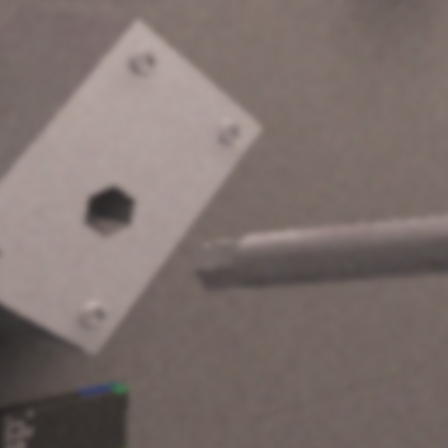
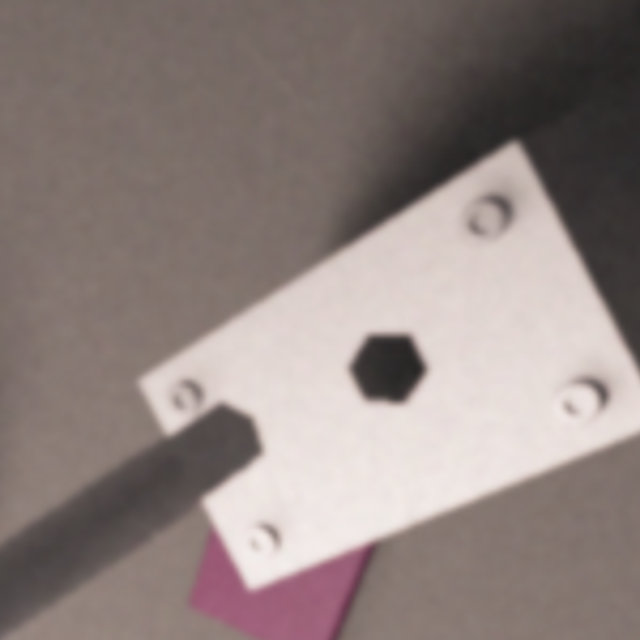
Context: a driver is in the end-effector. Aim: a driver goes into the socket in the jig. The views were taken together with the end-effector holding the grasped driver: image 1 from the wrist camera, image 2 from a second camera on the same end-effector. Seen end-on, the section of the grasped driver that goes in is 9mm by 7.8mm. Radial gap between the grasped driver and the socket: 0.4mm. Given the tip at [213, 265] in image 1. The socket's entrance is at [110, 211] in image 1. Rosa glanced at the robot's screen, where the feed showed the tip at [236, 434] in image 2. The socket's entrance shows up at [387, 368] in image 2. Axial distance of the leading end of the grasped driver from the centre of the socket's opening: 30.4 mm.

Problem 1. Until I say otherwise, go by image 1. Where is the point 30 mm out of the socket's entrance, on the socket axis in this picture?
[216, 236]
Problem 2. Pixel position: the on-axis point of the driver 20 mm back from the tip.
[300, 258]
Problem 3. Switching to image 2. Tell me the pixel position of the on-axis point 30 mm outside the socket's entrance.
[218, 468]
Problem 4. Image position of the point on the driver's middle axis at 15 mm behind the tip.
[127, 507]
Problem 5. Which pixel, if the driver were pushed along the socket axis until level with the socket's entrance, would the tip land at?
[410, 332]
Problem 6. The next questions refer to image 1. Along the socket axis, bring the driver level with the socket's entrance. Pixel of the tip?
[105, 237]
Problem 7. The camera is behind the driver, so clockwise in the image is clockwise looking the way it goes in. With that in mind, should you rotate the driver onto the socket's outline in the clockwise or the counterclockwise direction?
Rotate it in the counterclockwise direction.
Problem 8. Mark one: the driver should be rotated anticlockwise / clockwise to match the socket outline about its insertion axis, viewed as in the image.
anticlockwise
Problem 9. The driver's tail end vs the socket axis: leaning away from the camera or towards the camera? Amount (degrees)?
0°
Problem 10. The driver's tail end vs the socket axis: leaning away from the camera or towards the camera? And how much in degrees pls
0°
